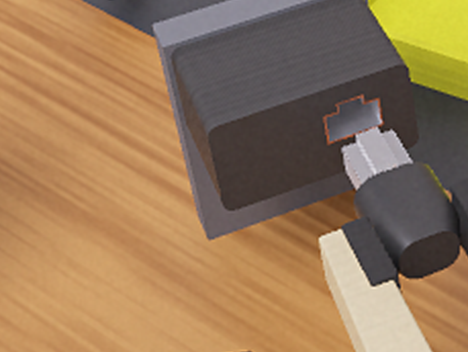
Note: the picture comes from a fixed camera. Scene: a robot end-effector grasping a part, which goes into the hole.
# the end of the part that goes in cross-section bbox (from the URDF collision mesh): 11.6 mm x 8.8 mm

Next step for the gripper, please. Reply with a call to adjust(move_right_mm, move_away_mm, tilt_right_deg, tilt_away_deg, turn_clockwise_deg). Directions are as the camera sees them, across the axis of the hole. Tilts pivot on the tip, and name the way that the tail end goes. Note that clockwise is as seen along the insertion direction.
adjust(0.2, 0.0, 0, 0, 0)

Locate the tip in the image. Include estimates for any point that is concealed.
[369, 149]

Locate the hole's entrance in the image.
[353, 120]

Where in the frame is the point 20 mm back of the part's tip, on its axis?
[402, 207]

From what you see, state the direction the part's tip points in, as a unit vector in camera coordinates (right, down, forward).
[-0.43, -0.47, 0.77]

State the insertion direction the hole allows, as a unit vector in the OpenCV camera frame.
[-0.43, -0.47, 0.77]

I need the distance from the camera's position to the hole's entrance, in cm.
39.9 cm

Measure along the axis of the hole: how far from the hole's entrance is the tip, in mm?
10.5 mm

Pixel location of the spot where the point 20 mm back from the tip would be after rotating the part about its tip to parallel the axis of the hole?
[402, 207]

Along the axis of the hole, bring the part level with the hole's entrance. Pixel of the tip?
[352, 121]

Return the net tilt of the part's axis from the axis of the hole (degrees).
0
